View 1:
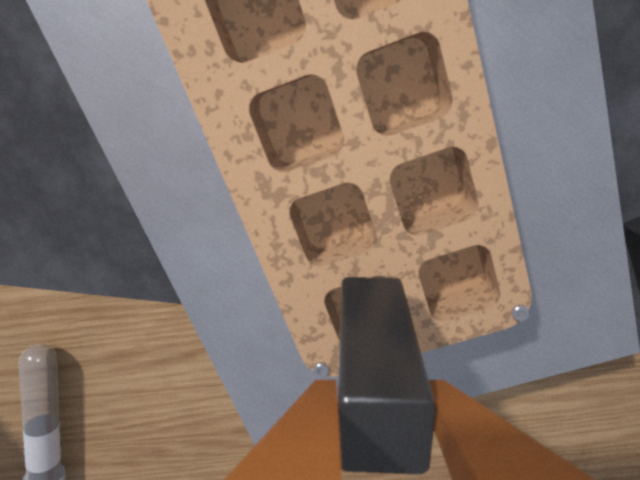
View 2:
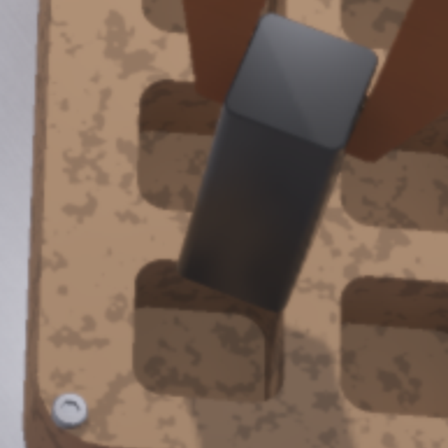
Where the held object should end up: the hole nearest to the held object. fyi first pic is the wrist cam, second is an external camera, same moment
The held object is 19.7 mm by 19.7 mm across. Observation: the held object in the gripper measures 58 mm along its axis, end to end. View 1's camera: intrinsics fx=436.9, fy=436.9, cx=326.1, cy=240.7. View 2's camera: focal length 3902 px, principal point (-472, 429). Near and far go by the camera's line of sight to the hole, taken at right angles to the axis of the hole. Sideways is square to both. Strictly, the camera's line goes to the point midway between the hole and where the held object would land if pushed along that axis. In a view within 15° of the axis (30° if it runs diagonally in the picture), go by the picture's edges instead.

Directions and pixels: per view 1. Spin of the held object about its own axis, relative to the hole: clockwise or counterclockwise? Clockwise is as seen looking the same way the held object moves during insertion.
clockwise
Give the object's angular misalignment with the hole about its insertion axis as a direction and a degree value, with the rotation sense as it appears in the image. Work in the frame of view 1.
clockwise 19 deg
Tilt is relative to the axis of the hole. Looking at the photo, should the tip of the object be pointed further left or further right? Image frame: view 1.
It should be pointed further left.
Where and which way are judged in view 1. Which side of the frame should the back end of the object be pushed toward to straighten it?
Right
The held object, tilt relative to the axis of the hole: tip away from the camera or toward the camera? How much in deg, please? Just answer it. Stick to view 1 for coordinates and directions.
toward, 1°
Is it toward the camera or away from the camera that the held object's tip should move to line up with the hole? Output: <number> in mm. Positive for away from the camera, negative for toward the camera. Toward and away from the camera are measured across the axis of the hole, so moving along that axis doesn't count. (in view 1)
+10.2
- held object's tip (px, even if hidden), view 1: (370, 303)
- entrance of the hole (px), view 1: (365, 312)
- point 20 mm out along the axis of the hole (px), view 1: (369, 343)
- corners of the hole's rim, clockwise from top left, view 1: (320, 292), (388, 271), (408, 332), (342, 351)
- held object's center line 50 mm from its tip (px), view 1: (382, 412)
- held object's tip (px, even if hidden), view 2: (247, 247)
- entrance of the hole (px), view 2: (208, 330)
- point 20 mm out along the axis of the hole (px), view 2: (229, 278)
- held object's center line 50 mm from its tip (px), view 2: (294, 104)
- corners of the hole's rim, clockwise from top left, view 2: (135, 256), (285, 268), (284, 405), (131, 392)
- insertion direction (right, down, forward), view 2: [-0.01, 0.41, 0.91]
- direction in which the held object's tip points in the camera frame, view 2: [0.02, 0.41, 0.91]
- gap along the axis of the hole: 12.9 mm
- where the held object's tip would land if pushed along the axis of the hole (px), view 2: (234, 281)
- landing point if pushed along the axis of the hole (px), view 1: (368, 286)
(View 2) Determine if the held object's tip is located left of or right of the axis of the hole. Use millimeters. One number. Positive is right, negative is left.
+1.0
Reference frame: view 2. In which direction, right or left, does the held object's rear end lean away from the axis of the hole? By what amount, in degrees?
left, 1°
